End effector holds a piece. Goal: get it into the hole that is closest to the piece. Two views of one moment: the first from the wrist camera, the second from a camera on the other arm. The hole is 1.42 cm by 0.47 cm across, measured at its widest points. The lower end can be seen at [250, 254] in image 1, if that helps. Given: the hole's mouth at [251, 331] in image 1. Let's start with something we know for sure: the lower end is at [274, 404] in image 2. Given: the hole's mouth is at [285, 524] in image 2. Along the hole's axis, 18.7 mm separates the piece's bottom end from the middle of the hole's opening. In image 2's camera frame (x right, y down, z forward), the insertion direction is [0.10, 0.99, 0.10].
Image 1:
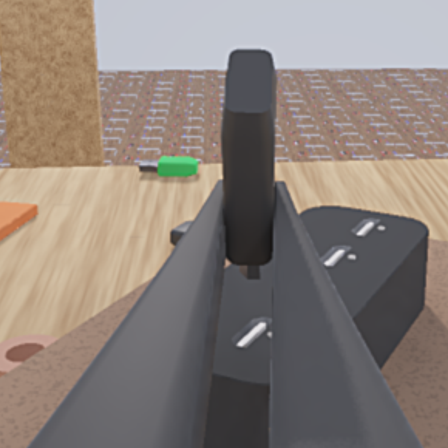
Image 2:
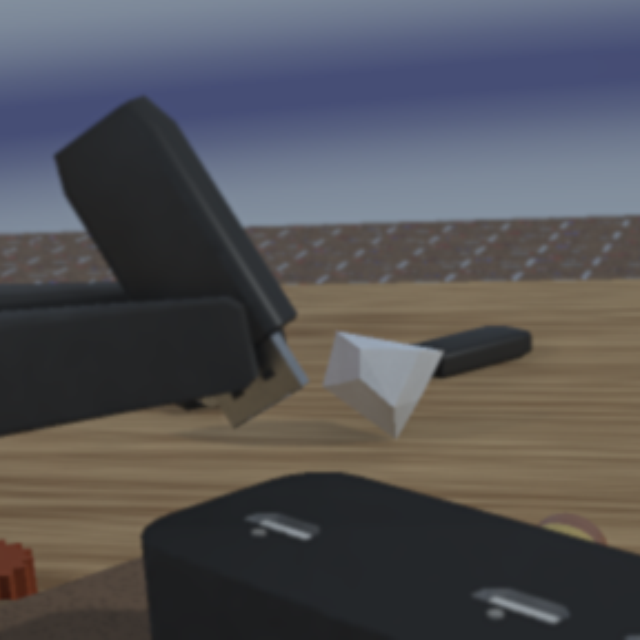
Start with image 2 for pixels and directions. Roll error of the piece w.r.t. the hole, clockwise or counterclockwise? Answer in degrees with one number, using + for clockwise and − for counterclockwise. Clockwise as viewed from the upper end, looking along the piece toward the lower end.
-26
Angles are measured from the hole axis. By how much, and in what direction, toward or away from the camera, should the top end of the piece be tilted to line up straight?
13° toward the camera
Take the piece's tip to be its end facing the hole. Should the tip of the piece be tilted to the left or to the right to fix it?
The tip should be tilted to the left.
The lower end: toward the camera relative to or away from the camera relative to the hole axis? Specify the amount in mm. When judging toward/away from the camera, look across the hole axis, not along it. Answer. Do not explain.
0.0 mm
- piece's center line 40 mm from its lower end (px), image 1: [249, 120]
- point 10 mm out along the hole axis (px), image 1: [251, 290]
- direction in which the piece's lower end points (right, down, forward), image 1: [-0.06, 0.68, 0.73]
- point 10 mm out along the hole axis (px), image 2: [279, 460]
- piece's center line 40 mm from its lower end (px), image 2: [133, 180]
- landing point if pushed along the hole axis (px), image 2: [285, 524]
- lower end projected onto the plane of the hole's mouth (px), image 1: [251, 330]
